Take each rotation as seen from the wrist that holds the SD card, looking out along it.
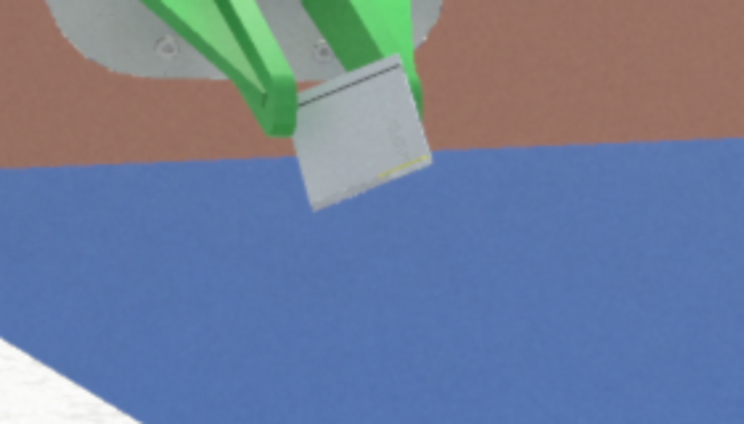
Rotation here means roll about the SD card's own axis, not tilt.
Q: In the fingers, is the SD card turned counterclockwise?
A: No
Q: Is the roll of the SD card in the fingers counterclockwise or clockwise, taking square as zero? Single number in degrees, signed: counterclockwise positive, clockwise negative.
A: -29.2
